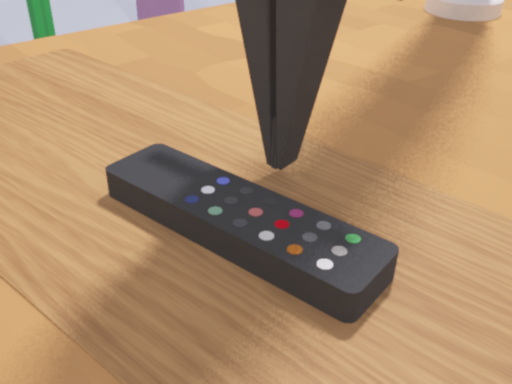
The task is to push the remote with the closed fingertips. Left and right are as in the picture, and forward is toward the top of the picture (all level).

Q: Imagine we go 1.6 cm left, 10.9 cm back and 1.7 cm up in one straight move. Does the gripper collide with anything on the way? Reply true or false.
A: true
